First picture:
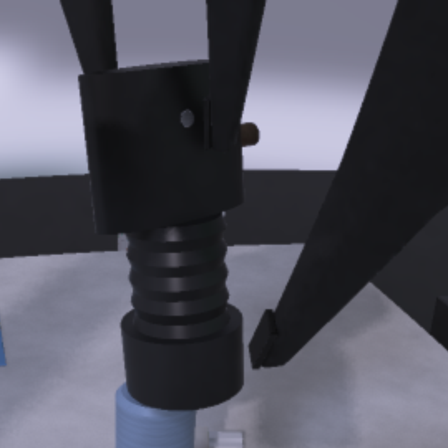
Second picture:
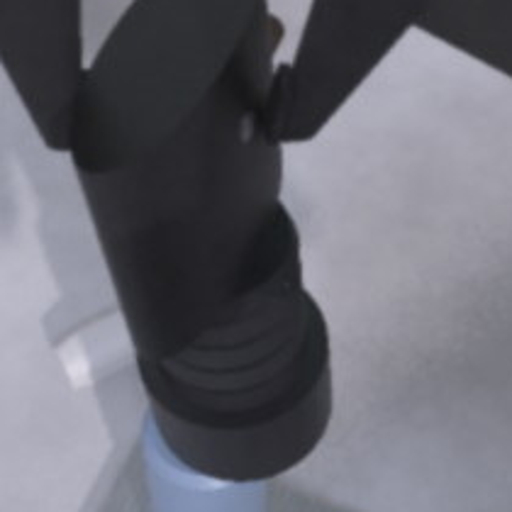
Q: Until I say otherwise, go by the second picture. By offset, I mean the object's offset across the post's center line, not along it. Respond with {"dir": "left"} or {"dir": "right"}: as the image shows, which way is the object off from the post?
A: {"dir": "right"}

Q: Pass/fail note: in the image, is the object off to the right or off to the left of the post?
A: Off to the right

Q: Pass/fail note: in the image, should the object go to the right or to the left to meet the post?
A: To the left

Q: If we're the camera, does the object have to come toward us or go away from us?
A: toward us

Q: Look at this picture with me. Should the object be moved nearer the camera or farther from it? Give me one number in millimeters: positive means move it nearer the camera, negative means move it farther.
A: +4.0 mm

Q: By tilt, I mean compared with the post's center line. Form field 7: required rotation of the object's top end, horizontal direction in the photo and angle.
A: Right, 5°
